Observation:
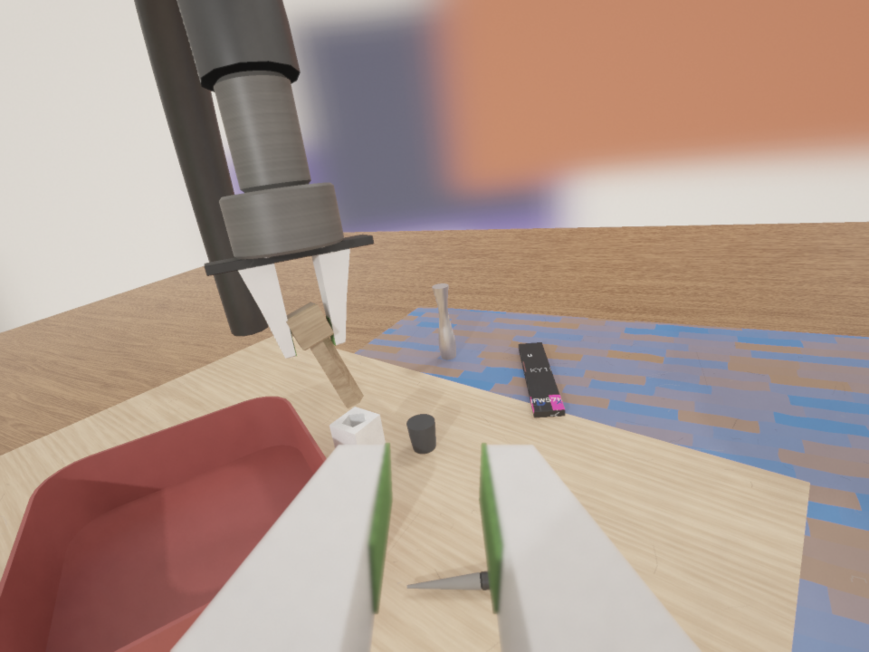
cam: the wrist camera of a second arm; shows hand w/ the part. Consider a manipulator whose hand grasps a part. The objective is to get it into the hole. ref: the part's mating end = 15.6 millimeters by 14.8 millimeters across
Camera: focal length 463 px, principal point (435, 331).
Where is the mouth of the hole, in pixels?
(354, 419)
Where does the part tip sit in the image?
(354, 401)
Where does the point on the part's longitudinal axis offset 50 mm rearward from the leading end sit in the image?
(318, 343)
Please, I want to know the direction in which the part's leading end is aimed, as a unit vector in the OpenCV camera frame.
[0.43, 0.85, 0.30]
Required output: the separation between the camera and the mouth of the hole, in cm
34.8 cm
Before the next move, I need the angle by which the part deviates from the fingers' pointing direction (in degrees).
17.7°
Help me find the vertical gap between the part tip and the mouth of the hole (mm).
13.1 mm
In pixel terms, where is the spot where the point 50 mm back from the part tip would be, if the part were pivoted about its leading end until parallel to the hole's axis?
(340, 339)
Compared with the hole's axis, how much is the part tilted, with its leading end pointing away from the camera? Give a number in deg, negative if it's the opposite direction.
-8.5
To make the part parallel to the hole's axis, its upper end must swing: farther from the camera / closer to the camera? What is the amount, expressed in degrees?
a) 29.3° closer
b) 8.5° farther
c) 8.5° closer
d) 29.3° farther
c
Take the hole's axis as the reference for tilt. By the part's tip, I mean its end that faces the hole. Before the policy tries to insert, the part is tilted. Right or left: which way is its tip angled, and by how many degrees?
Right, 17.2 degrees
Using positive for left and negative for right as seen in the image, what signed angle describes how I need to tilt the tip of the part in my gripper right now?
17.2°
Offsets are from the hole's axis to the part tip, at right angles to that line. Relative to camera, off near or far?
Far
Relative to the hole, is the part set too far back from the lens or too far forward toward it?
Too far back from the lens, 2.6 mm.
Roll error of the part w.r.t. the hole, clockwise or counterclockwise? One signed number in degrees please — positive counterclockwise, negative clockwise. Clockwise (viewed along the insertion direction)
-28.3
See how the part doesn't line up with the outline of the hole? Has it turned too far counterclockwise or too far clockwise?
clockwise
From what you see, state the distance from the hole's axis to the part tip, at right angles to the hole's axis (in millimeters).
3.5 mm
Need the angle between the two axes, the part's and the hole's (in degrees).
19.1°
